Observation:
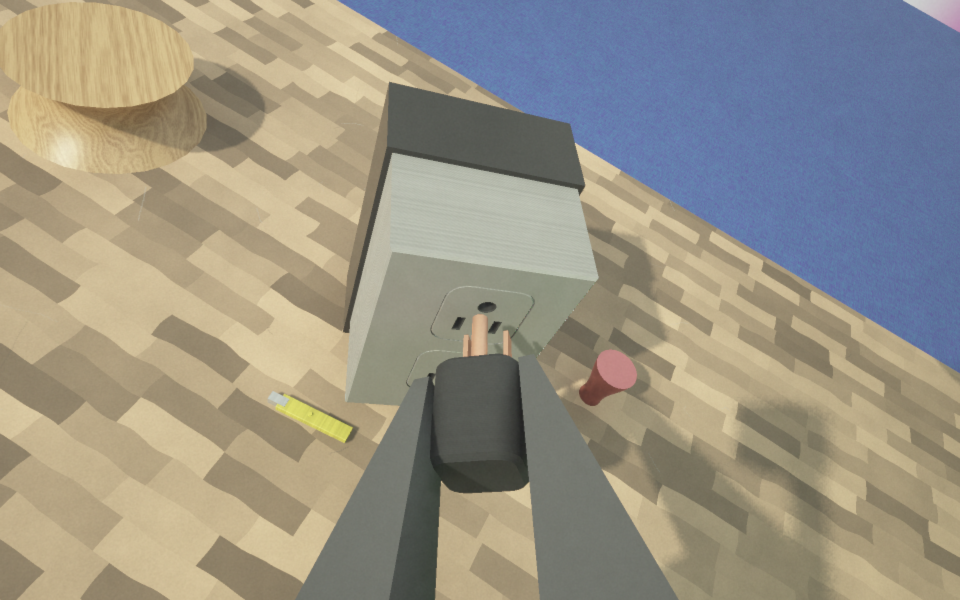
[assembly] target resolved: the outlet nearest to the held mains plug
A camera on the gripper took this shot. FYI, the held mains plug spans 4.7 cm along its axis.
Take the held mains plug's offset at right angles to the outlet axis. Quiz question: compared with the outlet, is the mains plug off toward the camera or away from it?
Toward it
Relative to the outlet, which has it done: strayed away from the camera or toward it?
toward
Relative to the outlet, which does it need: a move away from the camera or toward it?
away
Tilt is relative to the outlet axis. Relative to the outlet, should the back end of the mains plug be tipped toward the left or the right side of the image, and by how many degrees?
Toward the right side, 5 degrees
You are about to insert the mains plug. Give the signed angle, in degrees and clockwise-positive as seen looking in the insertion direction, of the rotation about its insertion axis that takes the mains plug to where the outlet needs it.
+31°
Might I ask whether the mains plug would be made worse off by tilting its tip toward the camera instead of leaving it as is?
No
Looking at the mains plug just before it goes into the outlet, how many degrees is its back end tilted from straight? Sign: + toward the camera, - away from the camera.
+3°
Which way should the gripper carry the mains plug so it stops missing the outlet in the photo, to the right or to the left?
It should carry it to the left.
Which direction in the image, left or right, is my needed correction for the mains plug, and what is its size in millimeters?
Left, 0.7 mm
